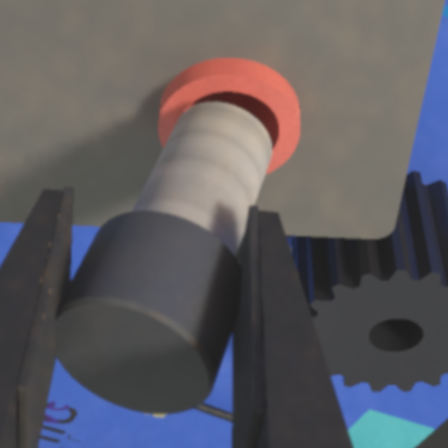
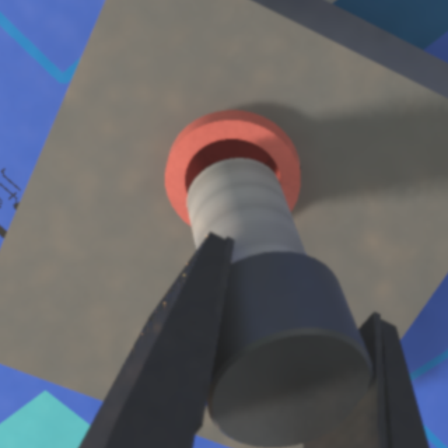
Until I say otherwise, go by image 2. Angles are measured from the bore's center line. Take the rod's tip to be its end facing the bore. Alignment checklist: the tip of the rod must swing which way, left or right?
right

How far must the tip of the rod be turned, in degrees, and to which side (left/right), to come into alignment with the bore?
13.0 degrees, right

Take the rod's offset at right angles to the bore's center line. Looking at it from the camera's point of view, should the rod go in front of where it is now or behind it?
front

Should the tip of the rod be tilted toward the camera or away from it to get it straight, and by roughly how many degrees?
Away from the camera, 6.1°

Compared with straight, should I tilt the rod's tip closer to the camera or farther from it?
Farther from the camera.
